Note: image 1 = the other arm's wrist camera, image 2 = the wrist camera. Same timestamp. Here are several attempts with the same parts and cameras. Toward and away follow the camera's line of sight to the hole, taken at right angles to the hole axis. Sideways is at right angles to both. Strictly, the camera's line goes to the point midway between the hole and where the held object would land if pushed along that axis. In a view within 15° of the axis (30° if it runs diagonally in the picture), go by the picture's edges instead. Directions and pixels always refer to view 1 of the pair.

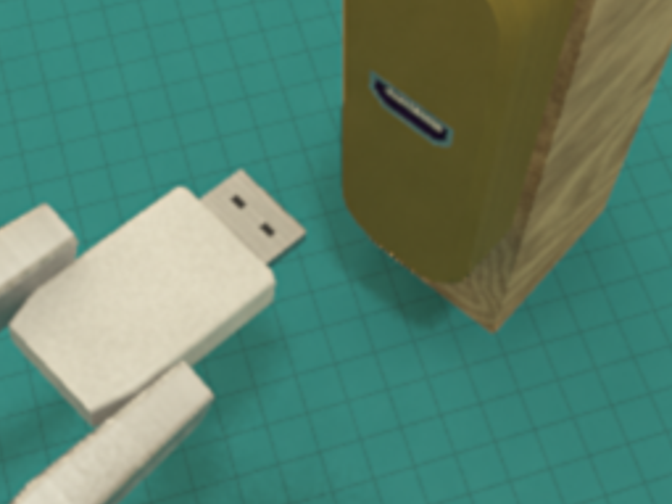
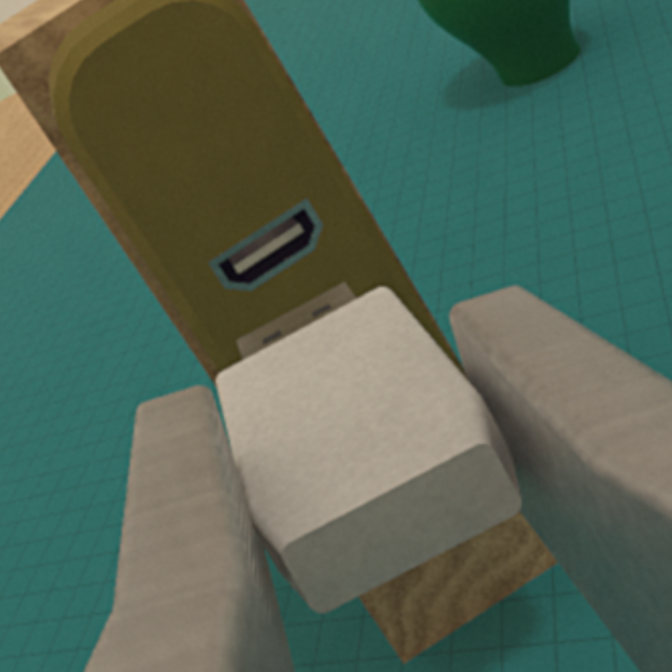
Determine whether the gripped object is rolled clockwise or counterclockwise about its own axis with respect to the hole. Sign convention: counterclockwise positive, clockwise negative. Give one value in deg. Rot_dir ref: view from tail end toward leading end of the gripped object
-3
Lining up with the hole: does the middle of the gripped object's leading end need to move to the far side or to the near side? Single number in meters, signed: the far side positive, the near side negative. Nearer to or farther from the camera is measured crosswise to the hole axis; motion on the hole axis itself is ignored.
0.0014
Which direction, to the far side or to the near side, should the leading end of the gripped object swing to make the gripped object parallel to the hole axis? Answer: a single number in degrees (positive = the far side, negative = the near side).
-4
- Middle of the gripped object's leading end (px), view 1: (273, 207)
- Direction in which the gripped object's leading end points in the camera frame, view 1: [0.69, -0.59, 0.42]
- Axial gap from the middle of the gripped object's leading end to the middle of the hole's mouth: 0.0279 m

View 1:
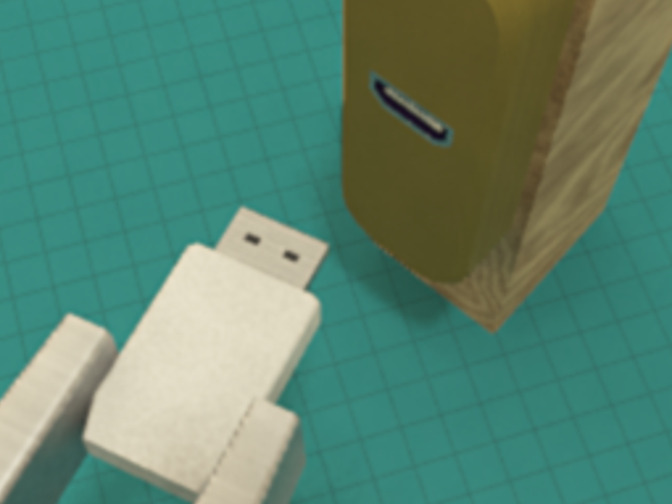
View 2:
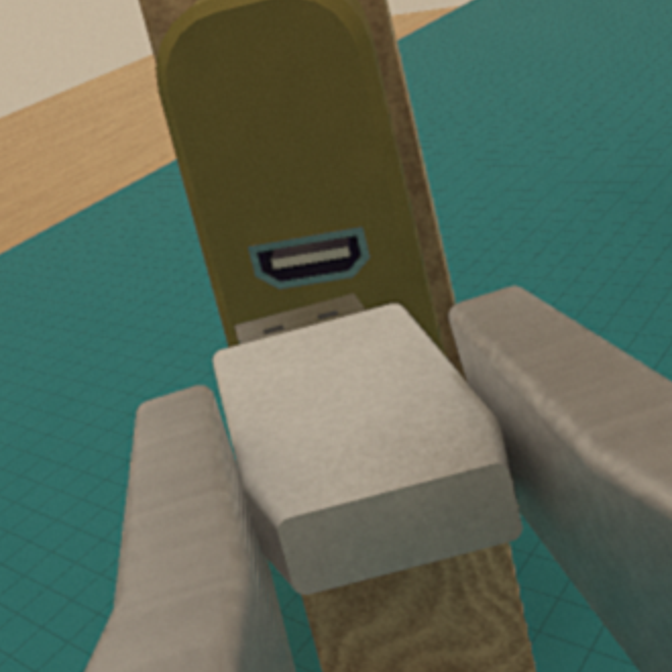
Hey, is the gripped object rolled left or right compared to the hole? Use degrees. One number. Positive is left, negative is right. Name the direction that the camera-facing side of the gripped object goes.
0
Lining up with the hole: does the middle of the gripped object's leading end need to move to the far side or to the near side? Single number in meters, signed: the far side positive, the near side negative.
0.0046
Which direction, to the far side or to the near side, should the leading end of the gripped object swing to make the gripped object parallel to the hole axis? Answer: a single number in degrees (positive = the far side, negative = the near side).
-8
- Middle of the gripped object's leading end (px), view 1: (285, 232)
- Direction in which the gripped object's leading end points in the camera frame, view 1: [0.42, -0.79, 0.44]
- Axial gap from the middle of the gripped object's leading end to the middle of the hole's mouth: 0.0304 m

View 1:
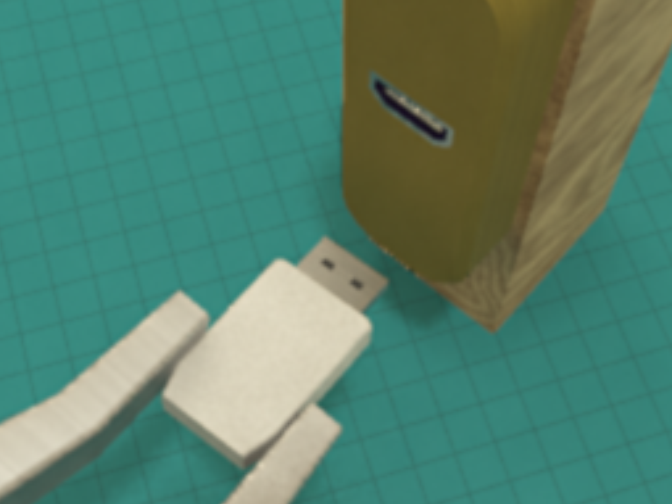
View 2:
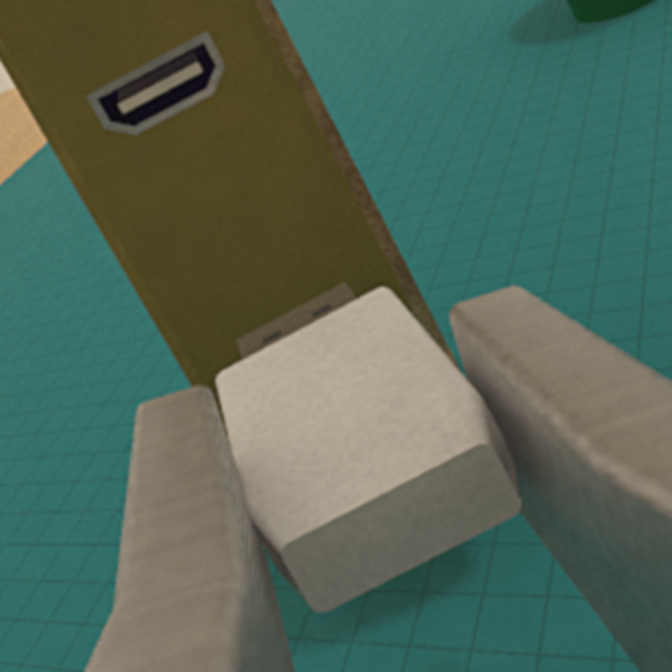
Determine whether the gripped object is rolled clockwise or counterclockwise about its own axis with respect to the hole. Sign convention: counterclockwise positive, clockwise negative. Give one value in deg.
1
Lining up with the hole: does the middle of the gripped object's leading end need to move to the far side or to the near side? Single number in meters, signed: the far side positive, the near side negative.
-0.0269
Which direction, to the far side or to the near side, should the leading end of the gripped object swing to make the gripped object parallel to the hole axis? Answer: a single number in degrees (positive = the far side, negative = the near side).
-5
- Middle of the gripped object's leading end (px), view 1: (356, 264)
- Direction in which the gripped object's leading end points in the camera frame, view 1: [0.60, -0.68, 0.43]
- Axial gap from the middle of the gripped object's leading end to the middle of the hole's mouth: 0.0144 m
